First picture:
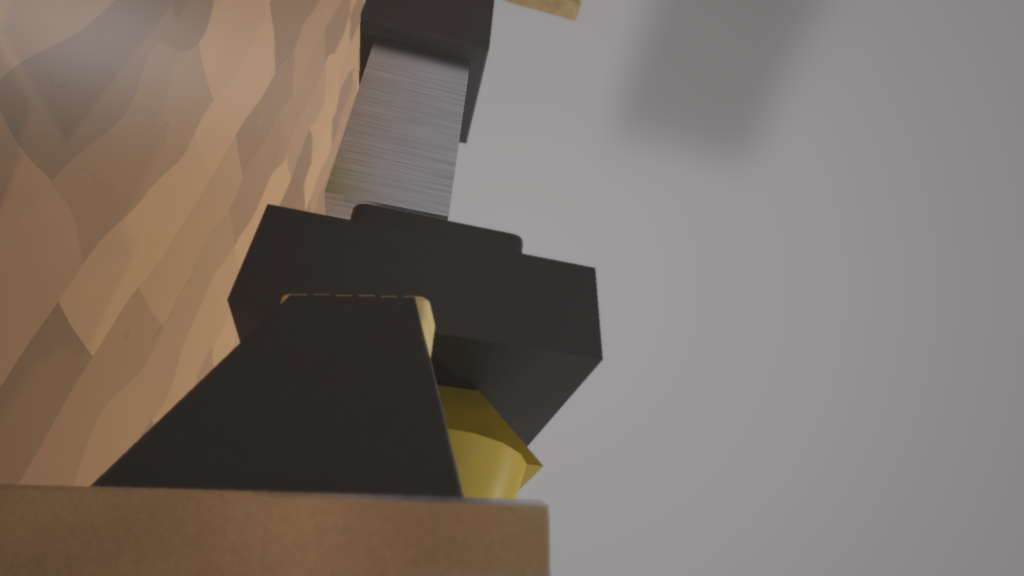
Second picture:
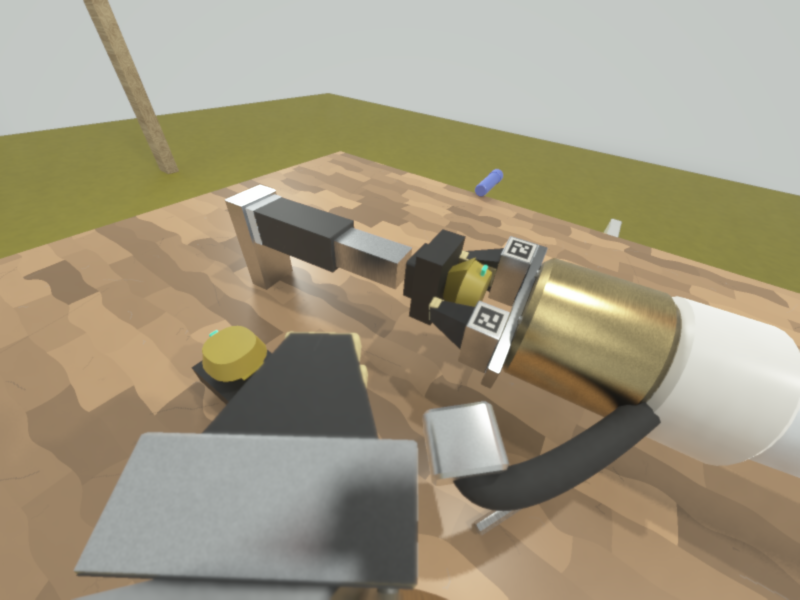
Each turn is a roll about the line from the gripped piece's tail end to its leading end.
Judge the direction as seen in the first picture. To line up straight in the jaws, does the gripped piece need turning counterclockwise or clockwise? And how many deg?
15° counterclockwise
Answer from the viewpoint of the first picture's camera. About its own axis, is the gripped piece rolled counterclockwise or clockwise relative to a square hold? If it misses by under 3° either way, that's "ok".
clockwise
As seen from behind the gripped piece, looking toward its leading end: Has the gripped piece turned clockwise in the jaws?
yes
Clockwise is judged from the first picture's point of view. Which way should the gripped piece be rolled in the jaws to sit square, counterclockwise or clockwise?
counterclockwise
